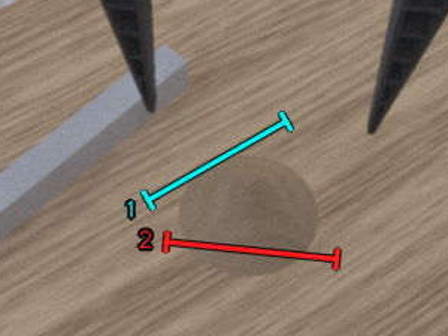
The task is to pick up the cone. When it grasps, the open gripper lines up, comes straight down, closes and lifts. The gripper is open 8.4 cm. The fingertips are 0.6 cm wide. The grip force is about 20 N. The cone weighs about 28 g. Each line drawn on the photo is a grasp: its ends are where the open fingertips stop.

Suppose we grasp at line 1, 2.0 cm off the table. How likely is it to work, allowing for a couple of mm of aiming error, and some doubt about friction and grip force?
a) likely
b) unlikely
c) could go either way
b
